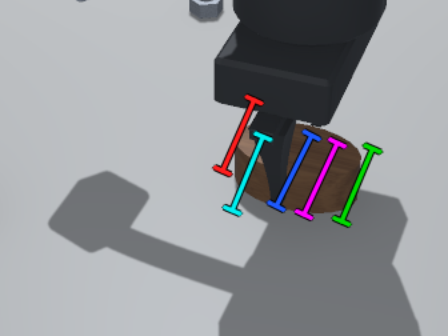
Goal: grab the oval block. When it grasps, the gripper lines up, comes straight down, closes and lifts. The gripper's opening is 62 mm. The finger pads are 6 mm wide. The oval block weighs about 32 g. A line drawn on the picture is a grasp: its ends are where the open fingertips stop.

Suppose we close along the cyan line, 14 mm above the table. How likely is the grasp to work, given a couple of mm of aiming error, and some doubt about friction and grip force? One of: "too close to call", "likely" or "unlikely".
unlikely
